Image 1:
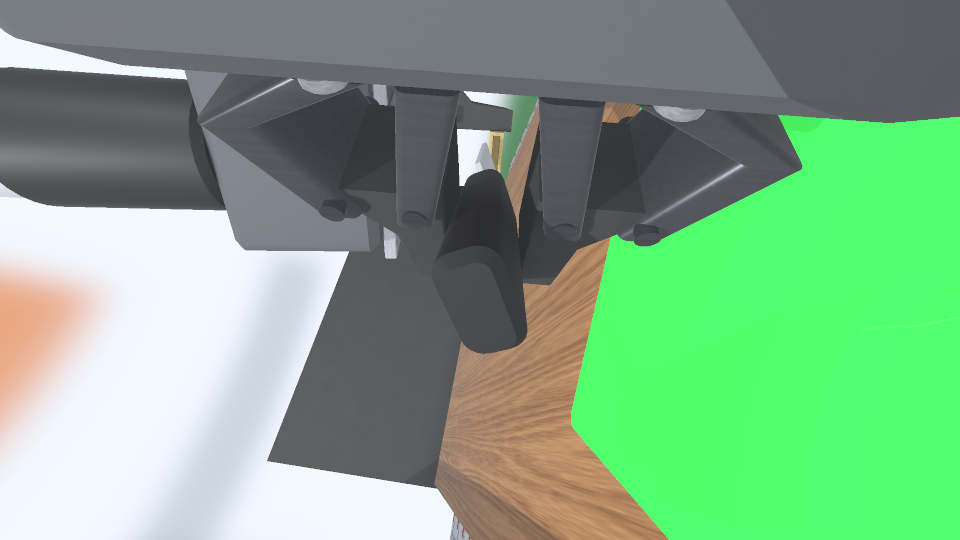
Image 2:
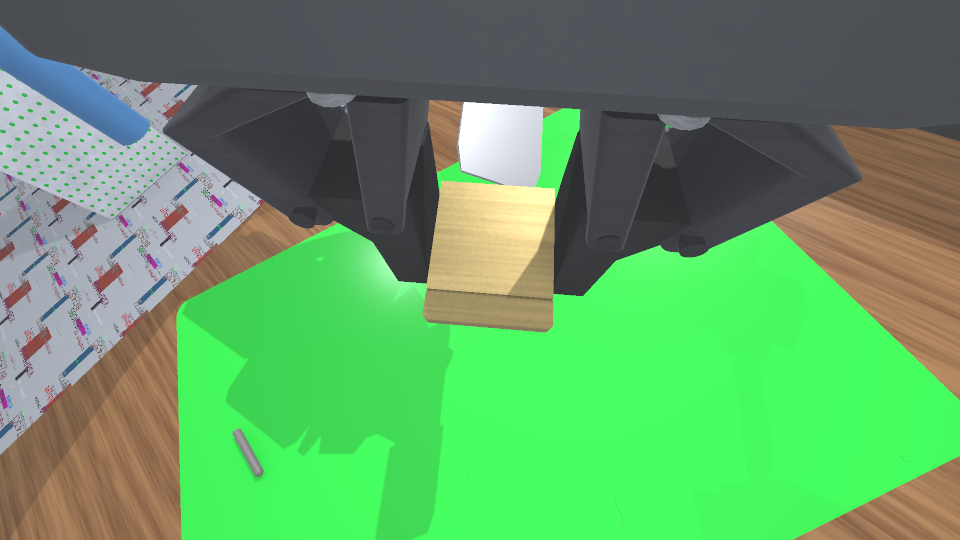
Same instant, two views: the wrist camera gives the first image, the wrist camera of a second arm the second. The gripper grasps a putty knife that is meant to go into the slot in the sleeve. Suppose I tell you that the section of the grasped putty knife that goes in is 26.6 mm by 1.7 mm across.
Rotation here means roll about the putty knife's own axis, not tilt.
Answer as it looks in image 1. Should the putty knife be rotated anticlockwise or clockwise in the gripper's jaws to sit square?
clockwise
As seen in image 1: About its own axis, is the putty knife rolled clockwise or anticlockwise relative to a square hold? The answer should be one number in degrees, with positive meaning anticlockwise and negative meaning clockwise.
23
